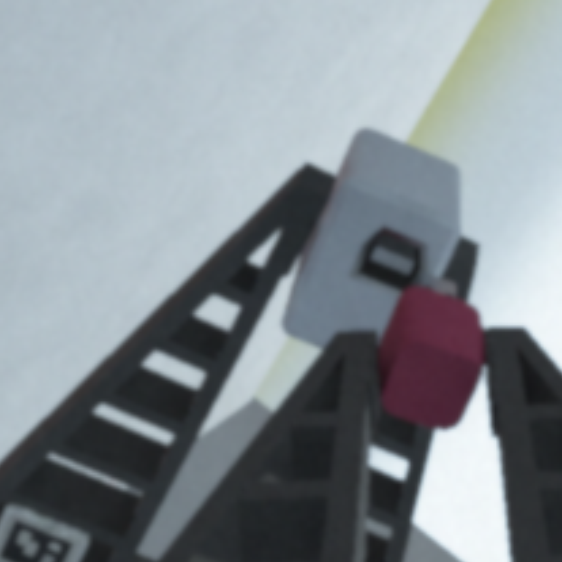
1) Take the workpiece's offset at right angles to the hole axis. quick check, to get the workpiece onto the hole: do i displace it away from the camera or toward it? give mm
toward the camera, 4 mm
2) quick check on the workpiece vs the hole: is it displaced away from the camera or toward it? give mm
away from the camera, 4 mm
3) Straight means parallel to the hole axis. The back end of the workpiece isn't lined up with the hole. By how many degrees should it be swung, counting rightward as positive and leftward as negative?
-2°
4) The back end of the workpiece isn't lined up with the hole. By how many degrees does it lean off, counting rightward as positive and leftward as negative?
+2°
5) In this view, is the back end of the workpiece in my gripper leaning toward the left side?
No
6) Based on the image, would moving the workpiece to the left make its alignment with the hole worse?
No
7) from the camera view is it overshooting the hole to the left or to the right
to the right
